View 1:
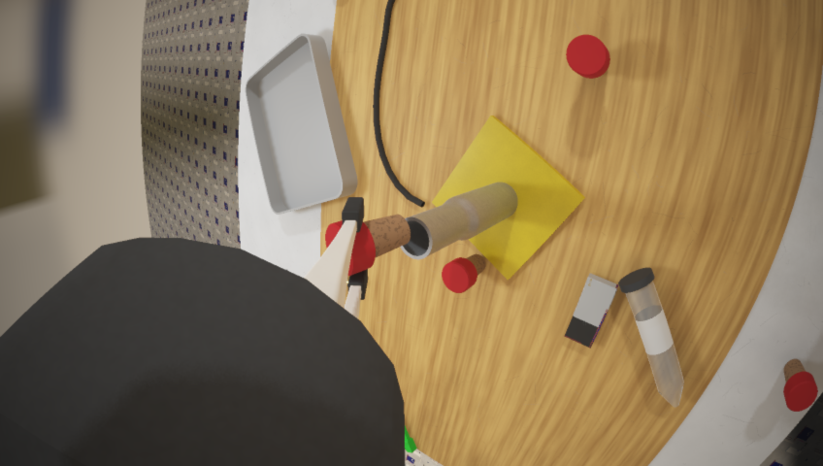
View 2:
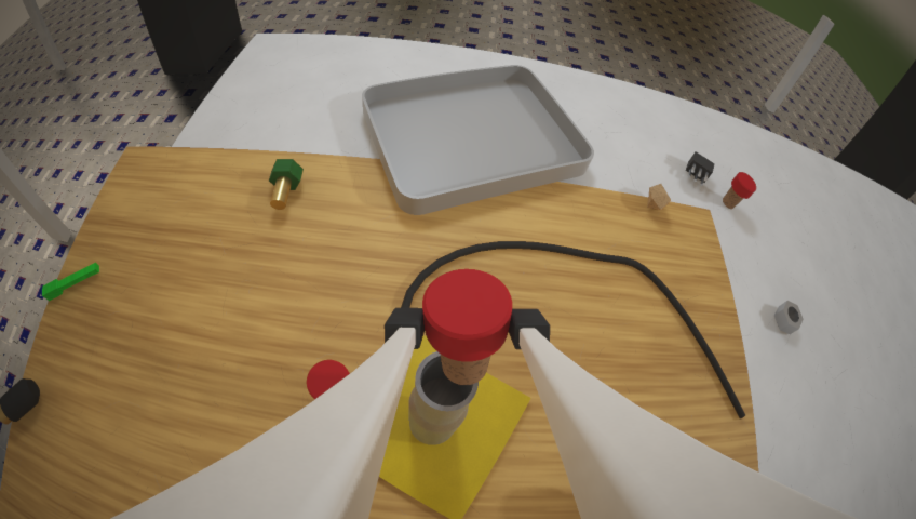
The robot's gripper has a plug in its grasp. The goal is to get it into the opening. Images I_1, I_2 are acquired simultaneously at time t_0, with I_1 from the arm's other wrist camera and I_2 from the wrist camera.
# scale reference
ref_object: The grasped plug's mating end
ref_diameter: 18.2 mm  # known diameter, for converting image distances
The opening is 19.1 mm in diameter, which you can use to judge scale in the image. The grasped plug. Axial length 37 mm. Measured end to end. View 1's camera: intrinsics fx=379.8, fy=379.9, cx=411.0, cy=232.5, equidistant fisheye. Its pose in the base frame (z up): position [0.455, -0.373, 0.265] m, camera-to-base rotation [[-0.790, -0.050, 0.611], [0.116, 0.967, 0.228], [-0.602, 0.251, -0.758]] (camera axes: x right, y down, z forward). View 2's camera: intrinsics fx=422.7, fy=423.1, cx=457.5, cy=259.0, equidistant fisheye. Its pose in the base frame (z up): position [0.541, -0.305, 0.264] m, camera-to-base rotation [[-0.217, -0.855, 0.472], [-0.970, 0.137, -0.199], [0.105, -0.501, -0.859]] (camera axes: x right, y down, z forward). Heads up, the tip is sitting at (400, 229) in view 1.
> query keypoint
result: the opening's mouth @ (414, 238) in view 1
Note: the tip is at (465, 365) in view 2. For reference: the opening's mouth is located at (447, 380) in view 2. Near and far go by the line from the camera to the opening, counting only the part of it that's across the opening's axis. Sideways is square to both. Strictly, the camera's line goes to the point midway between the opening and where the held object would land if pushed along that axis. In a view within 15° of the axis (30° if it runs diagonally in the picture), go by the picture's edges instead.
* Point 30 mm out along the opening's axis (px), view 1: (375, 255)
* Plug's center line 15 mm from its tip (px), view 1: (376, 237)
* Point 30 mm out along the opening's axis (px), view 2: (455, 355)
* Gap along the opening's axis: 6.6 mm
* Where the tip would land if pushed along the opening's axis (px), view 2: (462, 370)
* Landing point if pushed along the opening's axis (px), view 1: (408, 226)

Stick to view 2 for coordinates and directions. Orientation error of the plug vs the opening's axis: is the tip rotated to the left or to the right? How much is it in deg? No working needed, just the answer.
Right, 10°

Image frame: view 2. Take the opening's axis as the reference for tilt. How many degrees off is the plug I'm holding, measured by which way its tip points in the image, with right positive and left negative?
10°

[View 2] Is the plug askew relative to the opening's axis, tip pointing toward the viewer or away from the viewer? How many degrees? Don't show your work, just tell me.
Toward, 11°

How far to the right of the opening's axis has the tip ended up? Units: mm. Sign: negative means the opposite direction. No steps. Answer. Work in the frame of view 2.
4.0

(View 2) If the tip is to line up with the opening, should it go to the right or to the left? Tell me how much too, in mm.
Left, 4.0 mm

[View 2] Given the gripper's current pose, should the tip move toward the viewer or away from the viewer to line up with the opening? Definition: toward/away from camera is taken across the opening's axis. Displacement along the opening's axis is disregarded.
Toward

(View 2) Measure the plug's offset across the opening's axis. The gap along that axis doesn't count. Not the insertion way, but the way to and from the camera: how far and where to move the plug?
5.8 mm closer to the camera

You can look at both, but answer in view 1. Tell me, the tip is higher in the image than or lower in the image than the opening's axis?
Higher

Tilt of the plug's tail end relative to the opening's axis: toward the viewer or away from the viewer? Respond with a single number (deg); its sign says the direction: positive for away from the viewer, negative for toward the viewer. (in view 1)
15

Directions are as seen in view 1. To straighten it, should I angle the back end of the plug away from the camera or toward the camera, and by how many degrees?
Toward the camera, 15 degrees
